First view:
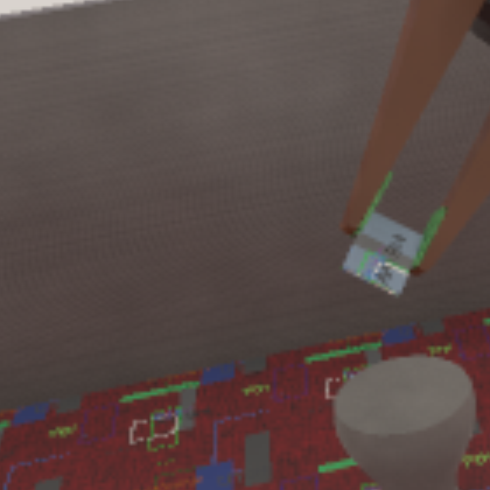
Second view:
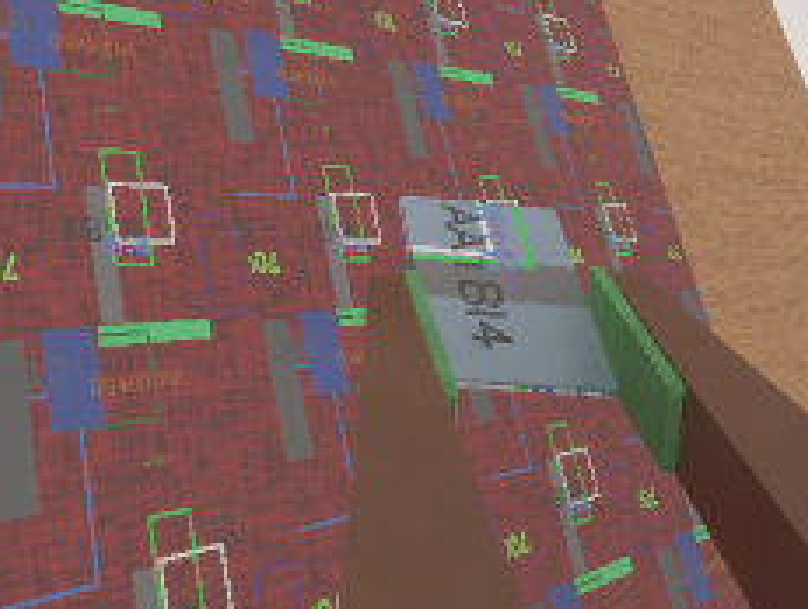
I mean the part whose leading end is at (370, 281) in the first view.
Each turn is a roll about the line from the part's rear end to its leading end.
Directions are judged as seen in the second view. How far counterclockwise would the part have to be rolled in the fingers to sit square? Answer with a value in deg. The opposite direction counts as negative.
8
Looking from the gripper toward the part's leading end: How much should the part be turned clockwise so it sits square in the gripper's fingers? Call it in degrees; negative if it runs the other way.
-8
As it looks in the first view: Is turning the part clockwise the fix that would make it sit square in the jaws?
Yes
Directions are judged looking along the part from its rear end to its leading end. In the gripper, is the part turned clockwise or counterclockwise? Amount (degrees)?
Clockwise, 8°
